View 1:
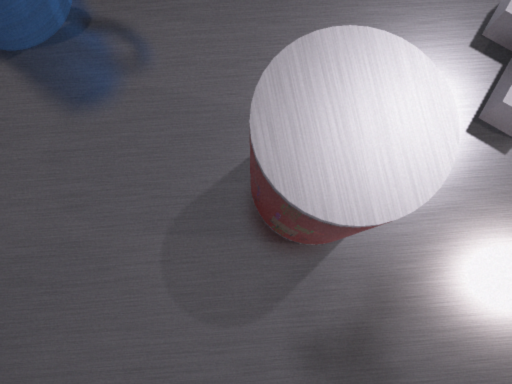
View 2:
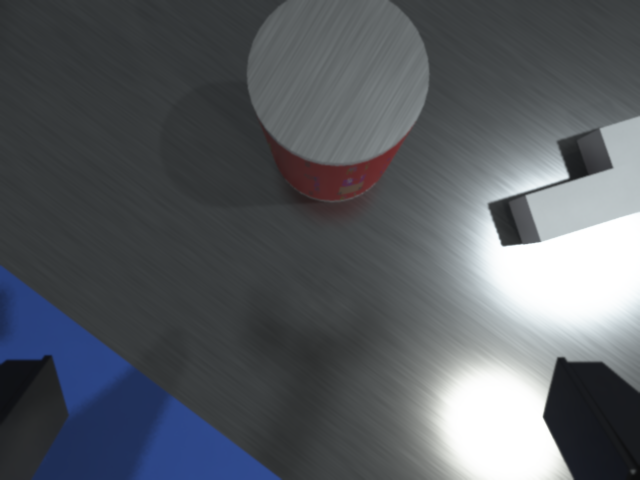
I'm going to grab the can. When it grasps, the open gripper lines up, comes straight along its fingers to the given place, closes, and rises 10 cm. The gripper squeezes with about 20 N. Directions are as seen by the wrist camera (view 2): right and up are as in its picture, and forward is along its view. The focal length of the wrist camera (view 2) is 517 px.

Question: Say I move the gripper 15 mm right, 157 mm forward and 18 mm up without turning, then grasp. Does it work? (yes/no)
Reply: no
